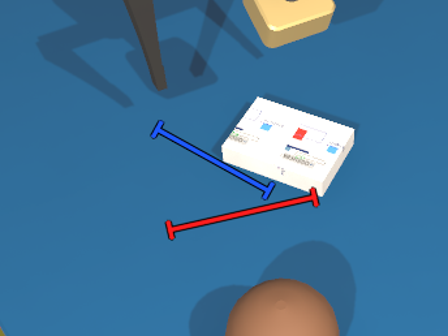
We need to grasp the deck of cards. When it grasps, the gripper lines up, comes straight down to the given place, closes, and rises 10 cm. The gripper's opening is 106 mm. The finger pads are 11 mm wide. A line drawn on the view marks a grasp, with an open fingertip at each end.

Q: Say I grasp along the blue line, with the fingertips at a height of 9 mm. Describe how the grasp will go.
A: The fingers miss it, and close on air.
